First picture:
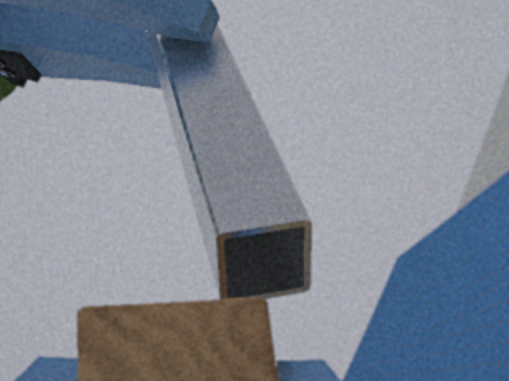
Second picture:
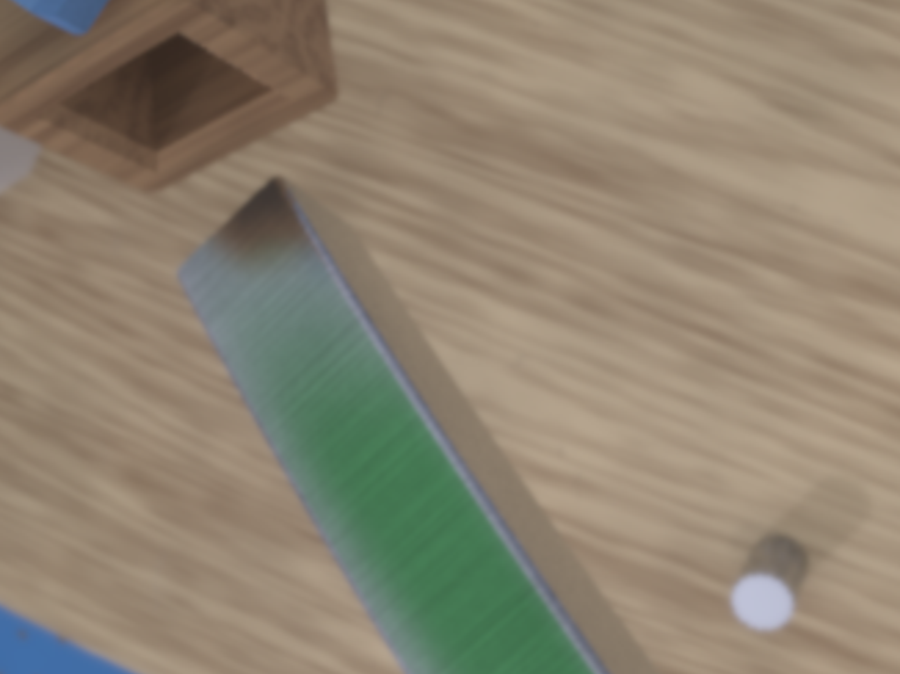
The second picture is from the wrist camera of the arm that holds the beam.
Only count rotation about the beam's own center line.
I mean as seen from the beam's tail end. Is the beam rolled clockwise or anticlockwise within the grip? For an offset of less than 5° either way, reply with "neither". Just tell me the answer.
Anticlockwise
